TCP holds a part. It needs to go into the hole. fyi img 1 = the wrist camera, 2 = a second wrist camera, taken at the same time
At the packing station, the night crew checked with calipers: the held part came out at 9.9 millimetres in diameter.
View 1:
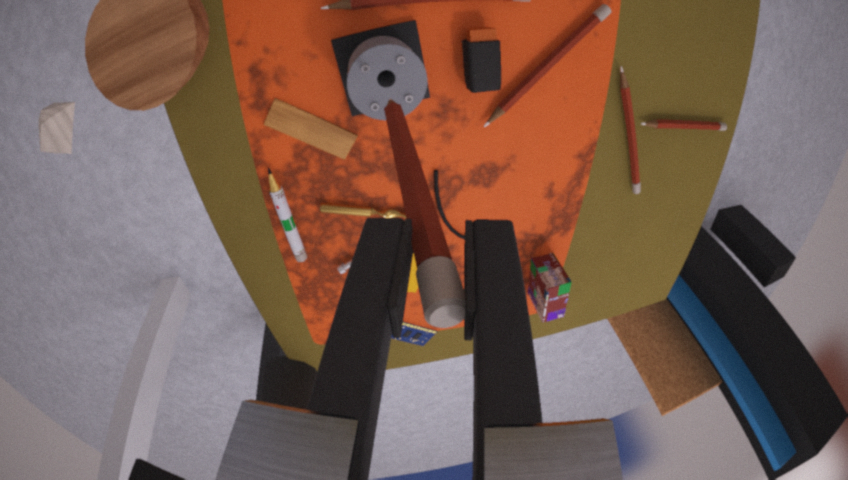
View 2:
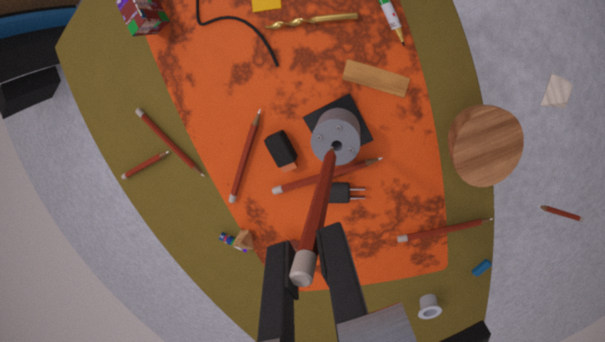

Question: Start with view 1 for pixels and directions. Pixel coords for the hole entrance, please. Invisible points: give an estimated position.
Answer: [386, 78]

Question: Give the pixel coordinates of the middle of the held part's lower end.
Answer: [390, 99]

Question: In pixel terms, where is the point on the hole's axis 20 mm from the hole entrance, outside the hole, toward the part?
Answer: [389, 86]

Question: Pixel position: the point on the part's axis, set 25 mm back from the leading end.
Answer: [394, 114]

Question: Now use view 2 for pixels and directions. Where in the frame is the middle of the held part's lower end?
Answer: [332, 147]

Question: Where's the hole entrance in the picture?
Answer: [336, 145]

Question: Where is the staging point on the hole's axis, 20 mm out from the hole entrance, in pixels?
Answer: [335, 154]

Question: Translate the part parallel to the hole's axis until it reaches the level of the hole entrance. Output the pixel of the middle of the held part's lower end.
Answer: [334, 139]

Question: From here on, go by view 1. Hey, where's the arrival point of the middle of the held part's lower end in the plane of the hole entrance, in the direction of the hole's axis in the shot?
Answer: [387, 90]

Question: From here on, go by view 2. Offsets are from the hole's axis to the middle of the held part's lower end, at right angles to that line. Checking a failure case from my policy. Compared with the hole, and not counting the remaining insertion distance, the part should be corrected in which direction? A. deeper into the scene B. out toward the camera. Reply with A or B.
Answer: A

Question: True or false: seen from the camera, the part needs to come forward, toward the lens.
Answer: False

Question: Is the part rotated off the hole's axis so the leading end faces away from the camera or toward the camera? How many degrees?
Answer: Away, 1 deg

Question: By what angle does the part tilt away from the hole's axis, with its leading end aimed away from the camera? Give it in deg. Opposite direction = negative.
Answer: 1

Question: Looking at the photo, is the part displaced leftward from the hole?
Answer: Yes
